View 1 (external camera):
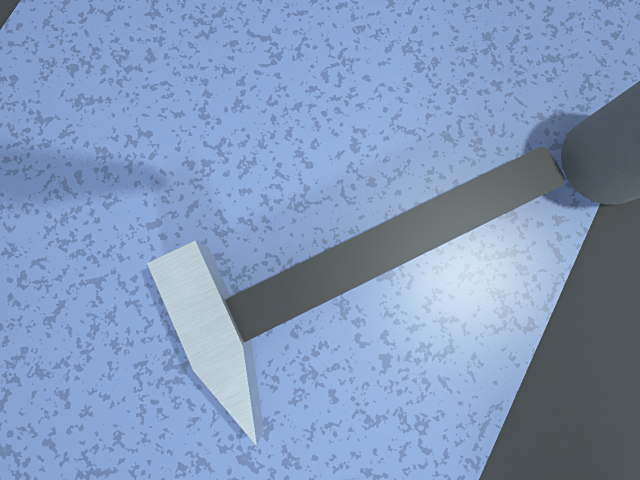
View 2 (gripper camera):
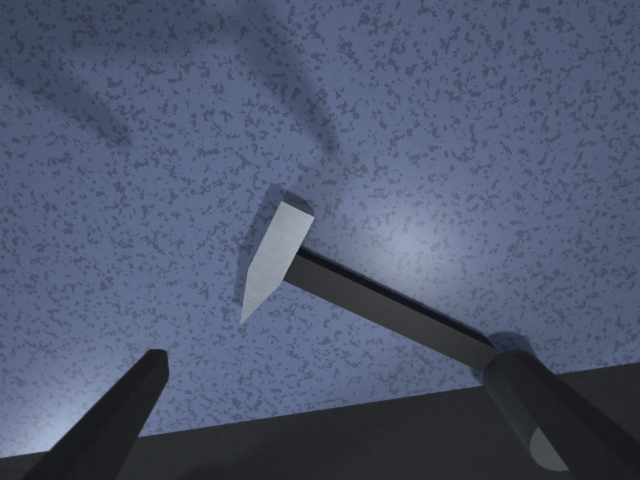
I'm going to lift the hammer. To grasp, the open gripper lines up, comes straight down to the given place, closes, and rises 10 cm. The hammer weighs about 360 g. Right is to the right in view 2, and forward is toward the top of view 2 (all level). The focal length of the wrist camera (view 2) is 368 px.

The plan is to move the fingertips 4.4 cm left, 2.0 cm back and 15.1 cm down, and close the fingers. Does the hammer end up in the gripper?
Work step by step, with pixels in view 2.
Open fingertips: (188, 262) and (337, 265)
Their height above the table: 0.7 cm
Way in: a finger hits the hammer at (338, 274).
Answer: No

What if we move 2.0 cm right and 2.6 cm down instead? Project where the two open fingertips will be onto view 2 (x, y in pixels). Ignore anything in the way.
(248, 321) and (525, 324)

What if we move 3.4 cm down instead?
(200, 313) and (466, 316)

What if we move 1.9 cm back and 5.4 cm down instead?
(216, 330) and (444, 333)

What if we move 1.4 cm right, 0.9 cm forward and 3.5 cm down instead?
(235, 292) and (502, 295)
